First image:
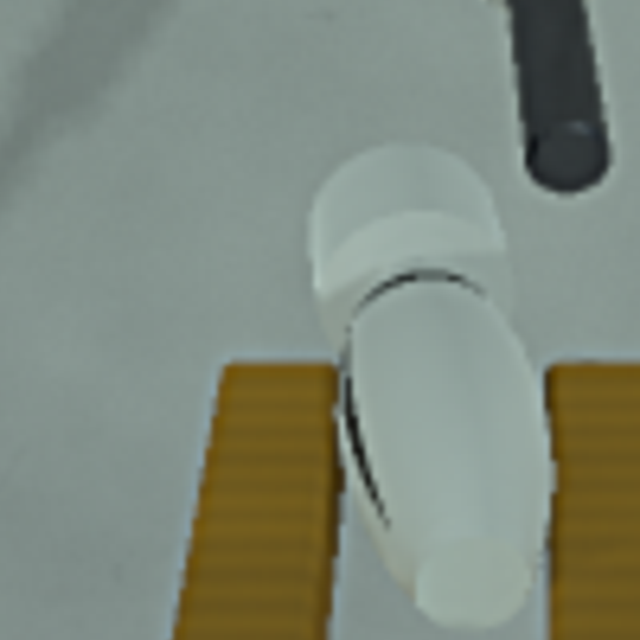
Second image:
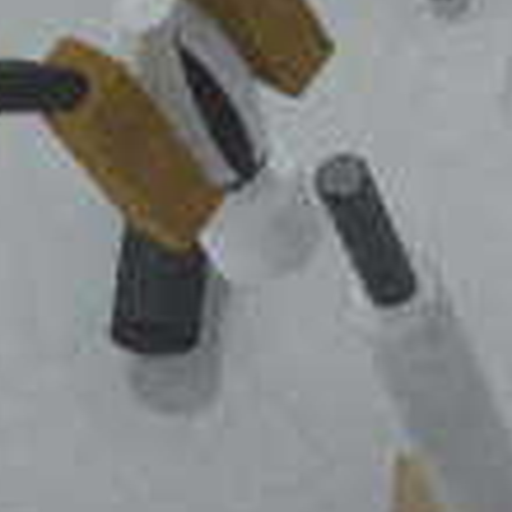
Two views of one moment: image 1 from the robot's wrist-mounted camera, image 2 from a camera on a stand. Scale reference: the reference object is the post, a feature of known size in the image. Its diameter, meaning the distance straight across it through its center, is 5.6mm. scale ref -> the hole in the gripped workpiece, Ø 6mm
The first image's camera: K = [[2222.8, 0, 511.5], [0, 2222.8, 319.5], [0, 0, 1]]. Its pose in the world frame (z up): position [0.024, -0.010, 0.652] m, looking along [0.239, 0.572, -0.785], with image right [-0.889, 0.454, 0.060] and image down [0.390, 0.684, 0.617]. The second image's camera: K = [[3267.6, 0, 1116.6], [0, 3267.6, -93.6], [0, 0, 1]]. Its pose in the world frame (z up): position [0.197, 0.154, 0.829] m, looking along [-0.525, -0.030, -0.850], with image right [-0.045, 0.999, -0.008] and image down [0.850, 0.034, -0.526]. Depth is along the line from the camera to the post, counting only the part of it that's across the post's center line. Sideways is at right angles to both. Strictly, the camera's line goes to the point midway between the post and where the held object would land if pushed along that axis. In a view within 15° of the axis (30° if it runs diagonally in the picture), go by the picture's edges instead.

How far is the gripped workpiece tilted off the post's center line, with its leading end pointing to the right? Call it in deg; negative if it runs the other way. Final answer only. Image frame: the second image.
1
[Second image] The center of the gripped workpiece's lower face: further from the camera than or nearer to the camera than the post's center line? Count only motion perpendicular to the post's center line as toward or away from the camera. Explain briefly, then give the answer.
The second image: leading end at [267, 237], post at [340, 175]
The first image: leading end at [402, 226], post at [568, 162]
Let g be the gap along the axis, d the offset away from the second image's camera, and s the offset to the right in the second image
s ≈ -8.9 mm
In the second image it looks -2.5 mm out along the axis: 0.5 g + 0.86 d + 0.02 s = -2.5
In the first image it looks 2.4 mm out along the axis: 0.57 g - 0.65 d + 0.51 s = 2.4
Solving: g = 5.5 mm, d = -5.9 mm
Answer: Nearer
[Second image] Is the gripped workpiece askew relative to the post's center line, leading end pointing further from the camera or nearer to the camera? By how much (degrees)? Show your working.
If it were straight, the gripped workpiece would be seen about 30° from end-on
It's seen about 39° from end-on
Its rear end leans 39 - 30 = 9° further from the camera, so its leading end points nearer to the camera
Answer: Nearer, 9°
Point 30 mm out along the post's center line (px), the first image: [613, 479]
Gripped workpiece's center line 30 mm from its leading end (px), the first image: [456, 499]
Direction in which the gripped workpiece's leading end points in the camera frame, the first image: [-0.13, -0.49, 0.86]
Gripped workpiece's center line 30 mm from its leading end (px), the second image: [170, 53]
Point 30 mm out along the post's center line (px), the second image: [273, 28]
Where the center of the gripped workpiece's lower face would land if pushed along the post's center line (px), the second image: [280, 261]
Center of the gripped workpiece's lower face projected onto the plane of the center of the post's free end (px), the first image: [400, 175]
